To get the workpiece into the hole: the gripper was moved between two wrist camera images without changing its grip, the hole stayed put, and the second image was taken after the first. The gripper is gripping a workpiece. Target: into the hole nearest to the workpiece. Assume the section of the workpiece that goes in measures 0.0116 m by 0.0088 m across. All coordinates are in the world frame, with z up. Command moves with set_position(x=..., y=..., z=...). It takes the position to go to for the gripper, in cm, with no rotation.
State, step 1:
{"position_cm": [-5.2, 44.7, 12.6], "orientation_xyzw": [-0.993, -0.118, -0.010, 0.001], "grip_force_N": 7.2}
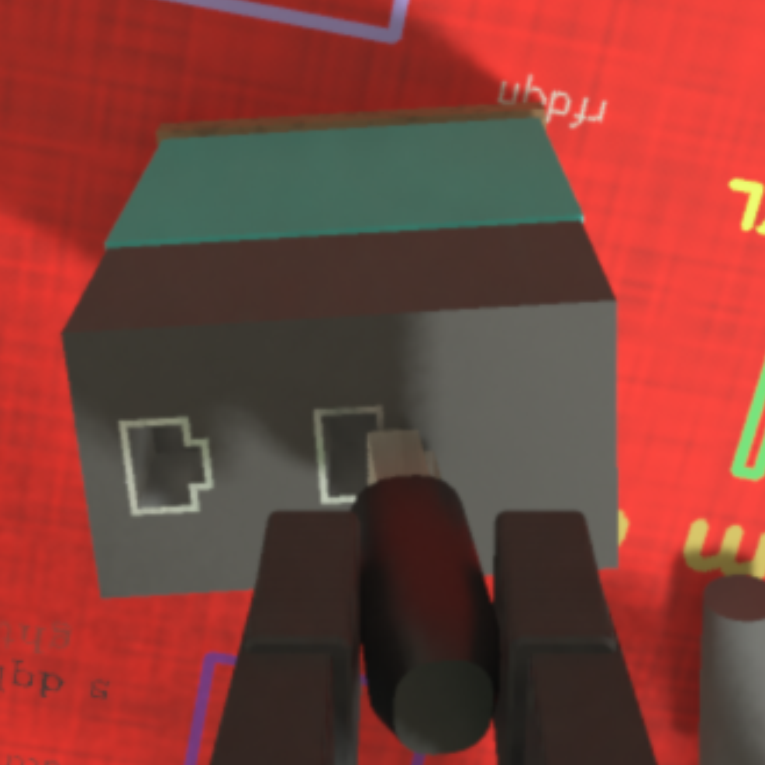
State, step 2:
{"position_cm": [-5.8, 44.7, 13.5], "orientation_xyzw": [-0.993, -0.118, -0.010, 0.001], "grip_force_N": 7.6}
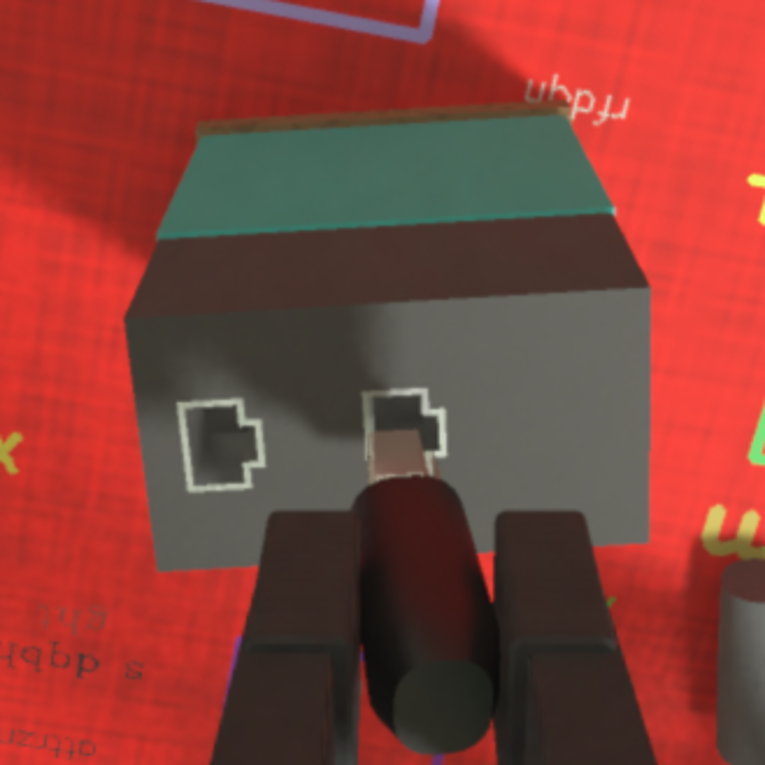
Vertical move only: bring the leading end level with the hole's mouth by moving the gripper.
set_position(x=-5.8, y=44.7, z=12.5)
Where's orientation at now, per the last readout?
[-0.993, -0.118, -0.010, 0.001]
